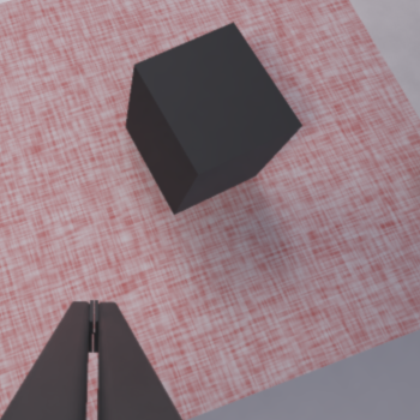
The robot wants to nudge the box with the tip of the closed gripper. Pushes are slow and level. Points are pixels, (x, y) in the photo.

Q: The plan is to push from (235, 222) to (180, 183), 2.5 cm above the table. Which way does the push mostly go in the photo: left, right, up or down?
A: left

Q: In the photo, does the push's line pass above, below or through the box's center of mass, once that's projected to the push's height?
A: Below it

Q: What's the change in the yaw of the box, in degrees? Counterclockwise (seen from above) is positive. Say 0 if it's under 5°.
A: -18
